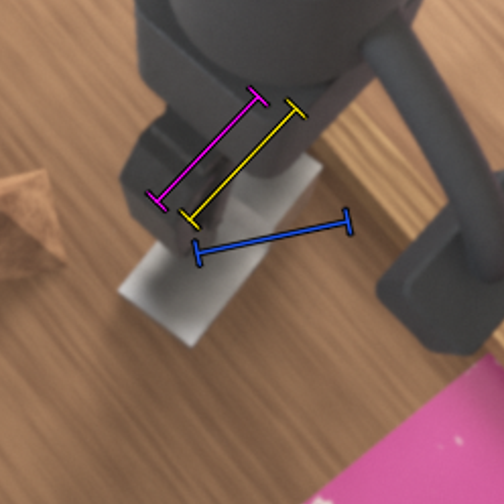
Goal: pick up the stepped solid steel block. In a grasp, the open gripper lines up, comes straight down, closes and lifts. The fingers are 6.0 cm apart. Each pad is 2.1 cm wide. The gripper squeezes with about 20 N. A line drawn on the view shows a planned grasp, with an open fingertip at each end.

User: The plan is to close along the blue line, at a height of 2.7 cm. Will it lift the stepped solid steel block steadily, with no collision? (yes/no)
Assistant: no
